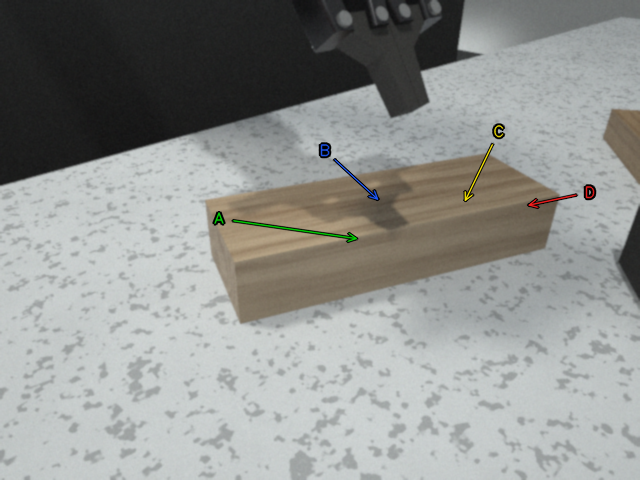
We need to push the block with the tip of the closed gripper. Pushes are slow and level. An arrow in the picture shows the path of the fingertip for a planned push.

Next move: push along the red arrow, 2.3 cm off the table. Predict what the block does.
It slides along with almost no turn.
